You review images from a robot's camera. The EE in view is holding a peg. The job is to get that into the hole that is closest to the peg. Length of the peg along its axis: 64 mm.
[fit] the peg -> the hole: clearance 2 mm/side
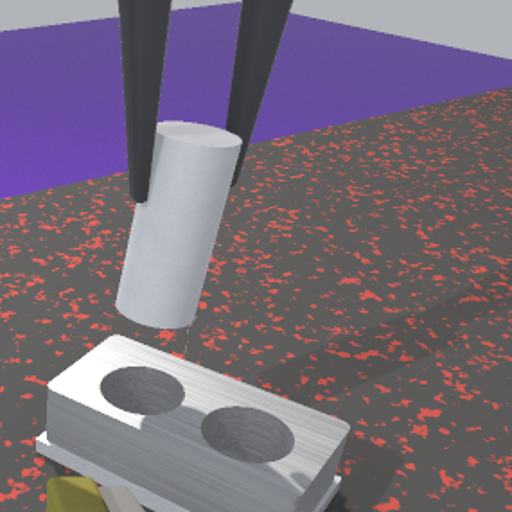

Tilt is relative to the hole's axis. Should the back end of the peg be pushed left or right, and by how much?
Left, 5.7°
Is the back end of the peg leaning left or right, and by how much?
Right, 5.7°
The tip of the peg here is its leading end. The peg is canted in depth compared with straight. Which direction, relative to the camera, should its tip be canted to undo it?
Away from the camera
